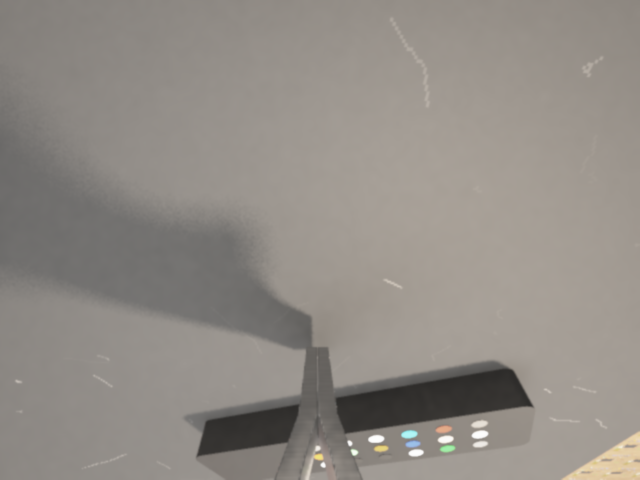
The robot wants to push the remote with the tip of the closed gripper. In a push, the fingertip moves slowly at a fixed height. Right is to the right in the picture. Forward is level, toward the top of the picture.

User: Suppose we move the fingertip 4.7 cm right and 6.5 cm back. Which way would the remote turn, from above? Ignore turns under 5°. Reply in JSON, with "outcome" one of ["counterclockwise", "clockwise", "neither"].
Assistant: {"outcome": "clockwise"}
